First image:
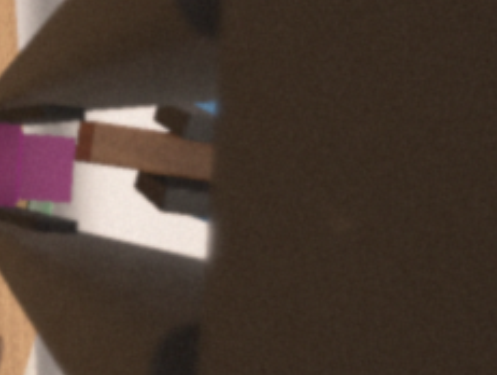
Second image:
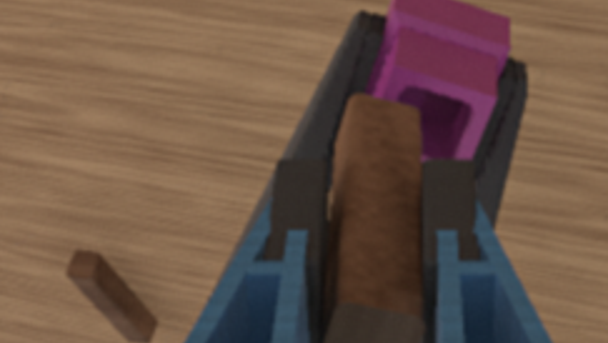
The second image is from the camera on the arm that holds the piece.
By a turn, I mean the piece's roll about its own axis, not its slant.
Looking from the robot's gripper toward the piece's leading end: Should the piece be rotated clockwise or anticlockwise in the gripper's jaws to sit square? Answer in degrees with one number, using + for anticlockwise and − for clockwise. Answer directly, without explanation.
16
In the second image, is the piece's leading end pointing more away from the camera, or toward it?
Away
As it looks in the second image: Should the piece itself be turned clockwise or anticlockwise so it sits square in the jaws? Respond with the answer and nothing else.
Anticlockwise
